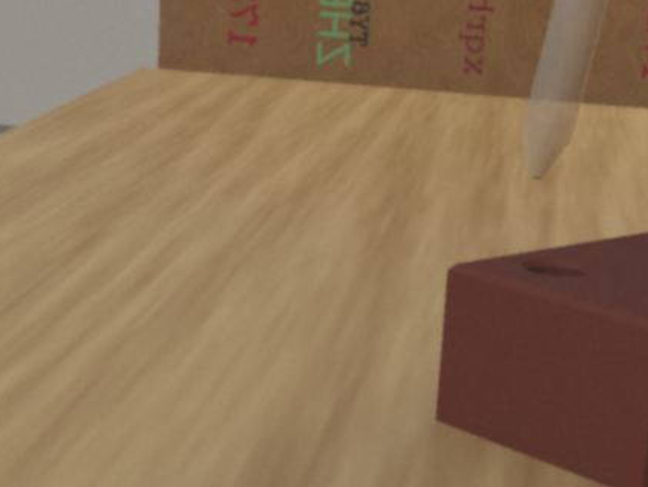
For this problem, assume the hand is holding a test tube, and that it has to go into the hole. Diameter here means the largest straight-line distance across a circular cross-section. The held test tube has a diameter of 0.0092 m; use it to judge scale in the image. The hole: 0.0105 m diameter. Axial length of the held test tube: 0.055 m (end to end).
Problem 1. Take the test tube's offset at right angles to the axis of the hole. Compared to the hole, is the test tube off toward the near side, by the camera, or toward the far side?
Toward the far side, 26.4 mm.
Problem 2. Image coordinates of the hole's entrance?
(557, 267)
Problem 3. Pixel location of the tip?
(535, 177)
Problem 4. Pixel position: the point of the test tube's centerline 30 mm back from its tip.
(577, 16)
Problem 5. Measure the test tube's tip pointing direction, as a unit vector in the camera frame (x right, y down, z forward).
[-0.22, 0.93, 0.31]
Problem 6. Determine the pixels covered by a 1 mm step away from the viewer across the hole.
1.3
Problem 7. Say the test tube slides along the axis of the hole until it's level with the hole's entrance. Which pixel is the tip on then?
(530, 233)
